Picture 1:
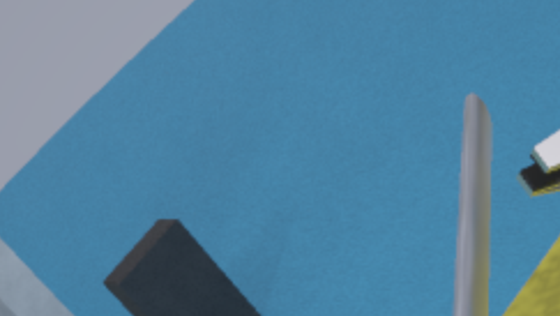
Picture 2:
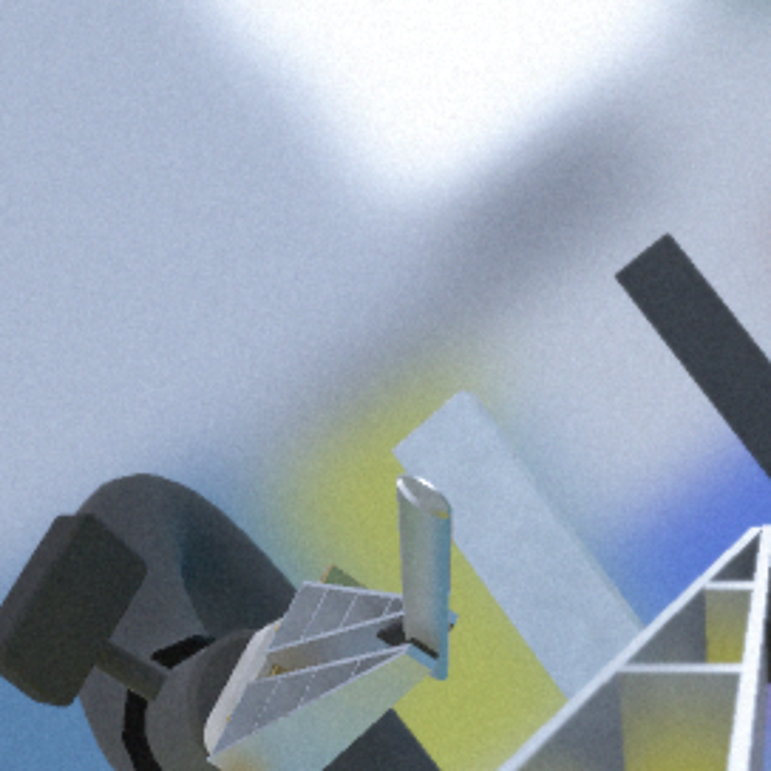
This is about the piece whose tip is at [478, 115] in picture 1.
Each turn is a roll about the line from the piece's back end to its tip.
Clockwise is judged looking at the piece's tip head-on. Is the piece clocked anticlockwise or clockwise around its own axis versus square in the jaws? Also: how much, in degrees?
Clockwise, 14°
